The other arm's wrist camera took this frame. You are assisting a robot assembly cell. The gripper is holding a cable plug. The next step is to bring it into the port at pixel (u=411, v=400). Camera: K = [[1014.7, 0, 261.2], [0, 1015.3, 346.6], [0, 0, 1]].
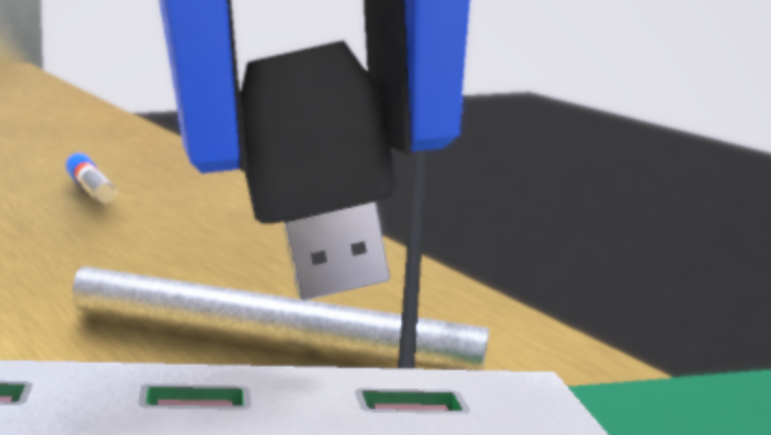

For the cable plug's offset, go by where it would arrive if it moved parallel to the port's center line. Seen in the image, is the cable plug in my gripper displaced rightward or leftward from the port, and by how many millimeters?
Leftward, 9.1 mm

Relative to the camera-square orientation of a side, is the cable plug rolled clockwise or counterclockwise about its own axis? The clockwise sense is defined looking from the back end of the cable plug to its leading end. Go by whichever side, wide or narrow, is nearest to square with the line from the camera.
counterclockwise

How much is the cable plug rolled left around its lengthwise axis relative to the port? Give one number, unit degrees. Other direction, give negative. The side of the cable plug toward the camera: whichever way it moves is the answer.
-3

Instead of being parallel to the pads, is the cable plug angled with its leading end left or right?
right

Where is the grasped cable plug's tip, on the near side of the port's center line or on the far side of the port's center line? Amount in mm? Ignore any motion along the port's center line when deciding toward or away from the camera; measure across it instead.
far side, 4.4 mm

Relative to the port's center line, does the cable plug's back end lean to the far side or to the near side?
far side

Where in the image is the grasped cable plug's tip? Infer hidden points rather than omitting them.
(342, 287)

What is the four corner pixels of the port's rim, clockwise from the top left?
(361, 390), (453, 392), (463, 411), (367, 409)

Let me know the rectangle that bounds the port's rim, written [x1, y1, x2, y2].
[361, 390, 463, 411]

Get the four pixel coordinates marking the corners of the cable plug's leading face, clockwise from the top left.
(296, 294), (382, 274), (391, 281), (301, 301)

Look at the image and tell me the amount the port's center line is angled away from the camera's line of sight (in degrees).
67°

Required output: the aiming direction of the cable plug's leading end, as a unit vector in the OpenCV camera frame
[0.21, 0.95, 0.24]

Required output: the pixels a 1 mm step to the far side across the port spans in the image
3.4

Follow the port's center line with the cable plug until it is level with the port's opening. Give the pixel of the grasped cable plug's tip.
(336, 379)
